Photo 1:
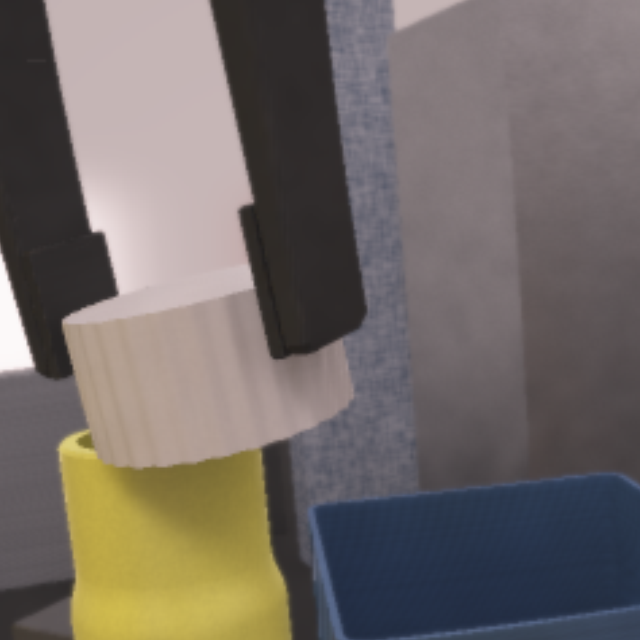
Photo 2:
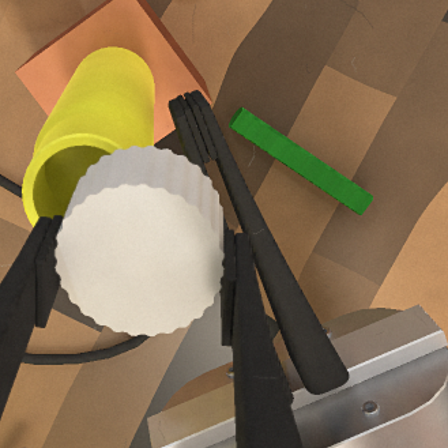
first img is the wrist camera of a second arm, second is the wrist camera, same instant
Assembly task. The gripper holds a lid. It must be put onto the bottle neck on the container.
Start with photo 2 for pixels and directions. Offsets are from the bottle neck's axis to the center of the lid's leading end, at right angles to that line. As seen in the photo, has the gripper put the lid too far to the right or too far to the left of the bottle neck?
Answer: It has put it too far to the right.

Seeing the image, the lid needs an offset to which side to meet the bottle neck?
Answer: The left

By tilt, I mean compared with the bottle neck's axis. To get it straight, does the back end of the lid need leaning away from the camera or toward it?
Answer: Toward the camera

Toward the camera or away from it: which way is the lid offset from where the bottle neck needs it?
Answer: Away

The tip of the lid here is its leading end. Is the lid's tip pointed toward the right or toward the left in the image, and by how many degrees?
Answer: Toward the right, 3°

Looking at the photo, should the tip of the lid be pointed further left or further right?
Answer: It should be pointed further left.
